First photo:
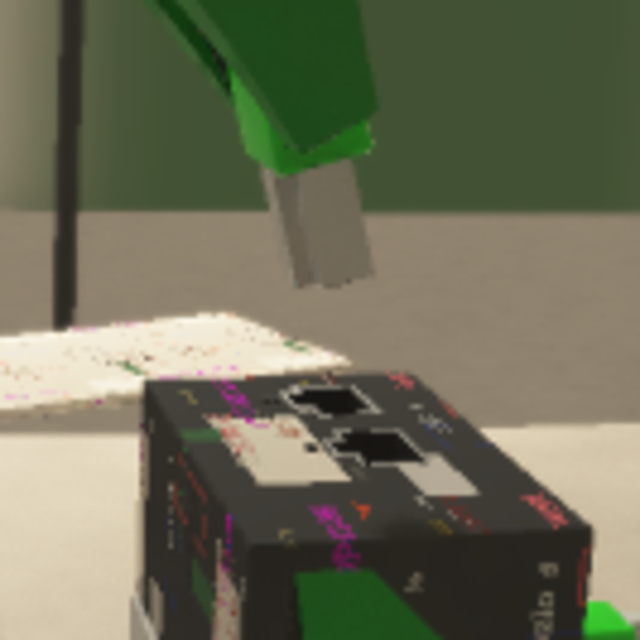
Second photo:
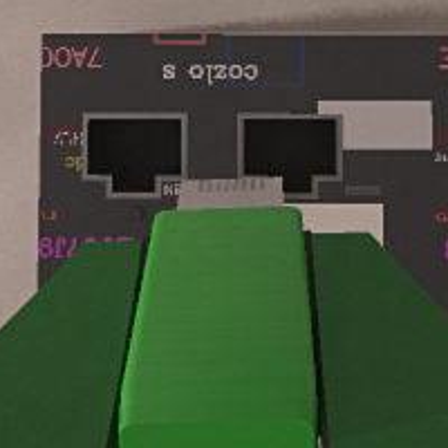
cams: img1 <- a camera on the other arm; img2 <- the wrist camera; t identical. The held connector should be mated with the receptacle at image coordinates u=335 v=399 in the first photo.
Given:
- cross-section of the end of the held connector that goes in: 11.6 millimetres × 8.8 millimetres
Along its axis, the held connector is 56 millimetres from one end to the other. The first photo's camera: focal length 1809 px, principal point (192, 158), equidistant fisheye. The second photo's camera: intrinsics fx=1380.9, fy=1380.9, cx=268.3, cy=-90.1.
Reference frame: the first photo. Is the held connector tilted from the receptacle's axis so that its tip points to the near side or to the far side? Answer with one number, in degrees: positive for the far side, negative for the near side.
6.2
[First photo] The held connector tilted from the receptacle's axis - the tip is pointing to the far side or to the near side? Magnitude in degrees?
far side, 6.2°
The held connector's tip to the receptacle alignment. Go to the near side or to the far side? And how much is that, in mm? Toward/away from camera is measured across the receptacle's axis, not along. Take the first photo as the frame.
far side, 14.8 mm
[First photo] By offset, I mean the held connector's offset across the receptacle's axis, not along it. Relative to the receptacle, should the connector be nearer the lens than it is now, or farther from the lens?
Farther
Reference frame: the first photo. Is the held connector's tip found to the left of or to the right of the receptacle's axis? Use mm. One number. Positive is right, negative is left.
-1.0
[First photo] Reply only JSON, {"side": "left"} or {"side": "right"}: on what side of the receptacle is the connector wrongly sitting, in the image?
{"side": "left"}
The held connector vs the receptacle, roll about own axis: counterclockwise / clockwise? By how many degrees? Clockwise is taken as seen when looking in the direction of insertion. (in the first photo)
counterclockwise, 1.9°
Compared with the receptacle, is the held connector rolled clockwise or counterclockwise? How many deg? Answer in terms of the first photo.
counterclockwise, 1.9°
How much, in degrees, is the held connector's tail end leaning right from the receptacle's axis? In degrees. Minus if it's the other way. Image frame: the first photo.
-14.2
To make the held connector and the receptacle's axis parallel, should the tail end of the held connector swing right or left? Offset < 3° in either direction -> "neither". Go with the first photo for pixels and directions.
right
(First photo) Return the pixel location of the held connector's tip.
(334, 272)
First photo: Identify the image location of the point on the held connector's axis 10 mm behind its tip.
(317, 193)
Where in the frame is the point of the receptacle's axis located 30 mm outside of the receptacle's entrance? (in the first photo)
(347, 172)
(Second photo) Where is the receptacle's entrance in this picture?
(134, 146)
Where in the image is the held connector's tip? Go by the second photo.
(232, 205)
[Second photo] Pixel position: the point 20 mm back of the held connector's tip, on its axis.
(229, 280)
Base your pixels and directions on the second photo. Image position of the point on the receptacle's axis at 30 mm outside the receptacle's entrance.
(101, 167)
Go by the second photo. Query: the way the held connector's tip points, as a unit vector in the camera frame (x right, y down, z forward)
[-0.01, -0.17, 0.99]
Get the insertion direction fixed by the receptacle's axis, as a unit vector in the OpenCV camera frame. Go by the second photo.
[0.02, 0.10, 0.99]
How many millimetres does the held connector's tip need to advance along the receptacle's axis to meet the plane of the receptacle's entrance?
20.1 mm
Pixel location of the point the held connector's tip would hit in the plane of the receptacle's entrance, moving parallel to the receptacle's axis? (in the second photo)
(240, 187)
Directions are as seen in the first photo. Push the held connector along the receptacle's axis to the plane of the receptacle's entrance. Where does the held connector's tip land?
(325, 432)
